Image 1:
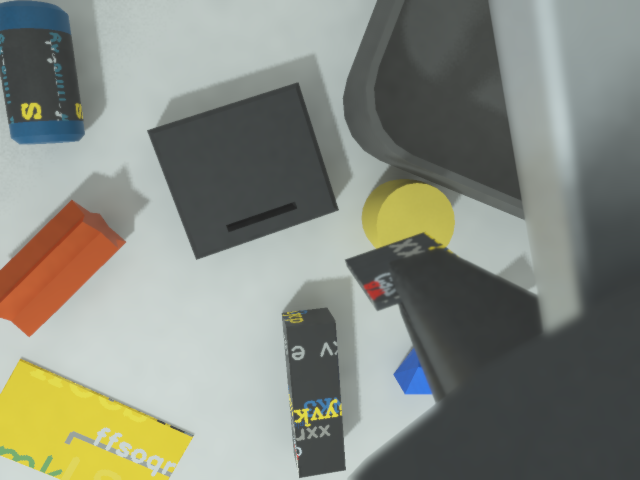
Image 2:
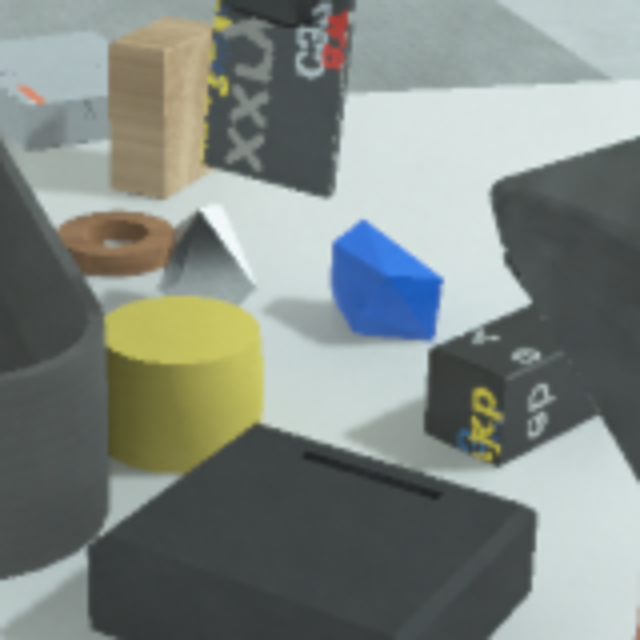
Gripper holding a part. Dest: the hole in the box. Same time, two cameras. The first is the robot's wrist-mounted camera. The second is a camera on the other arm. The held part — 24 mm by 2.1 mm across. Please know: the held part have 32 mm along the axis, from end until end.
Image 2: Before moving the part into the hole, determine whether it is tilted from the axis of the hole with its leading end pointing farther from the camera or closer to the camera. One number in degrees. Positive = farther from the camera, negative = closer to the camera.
-5
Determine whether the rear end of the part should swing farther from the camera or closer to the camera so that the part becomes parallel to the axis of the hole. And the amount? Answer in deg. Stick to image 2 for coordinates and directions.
5° closer
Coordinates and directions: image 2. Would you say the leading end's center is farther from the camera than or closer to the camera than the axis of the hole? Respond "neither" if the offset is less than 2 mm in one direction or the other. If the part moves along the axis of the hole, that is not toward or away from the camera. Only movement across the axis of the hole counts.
farther
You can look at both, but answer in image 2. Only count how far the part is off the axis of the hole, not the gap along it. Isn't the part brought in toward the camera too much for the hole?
No
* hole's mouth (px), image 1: (262, 216)
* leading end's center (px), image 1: (385, 248)
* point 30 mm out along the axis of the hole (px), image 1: (268, 229)
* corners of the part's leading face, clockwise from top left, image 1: (344, 259), (424, 231), (426, 238), (346, 266)
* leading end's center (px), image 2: (266, 181)
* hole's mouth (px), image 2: (370, 474)
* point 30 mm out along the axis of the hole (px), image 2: (377, 298)
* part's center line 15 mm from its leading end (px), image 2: (275, 89)
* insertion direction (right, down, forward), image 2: [-0.03, 0.91, 0.42]
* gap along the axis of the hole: 37.9 mm
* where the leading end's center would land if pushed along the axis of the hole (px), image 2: (263, 392)
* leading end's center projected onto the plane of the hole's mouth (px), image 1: (355, 229)
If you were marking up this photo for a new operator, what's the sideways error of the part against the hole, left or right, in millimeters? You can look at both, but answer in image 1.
Right, 32.1 mm
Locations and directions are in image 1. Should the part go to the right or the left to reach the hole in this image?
The left
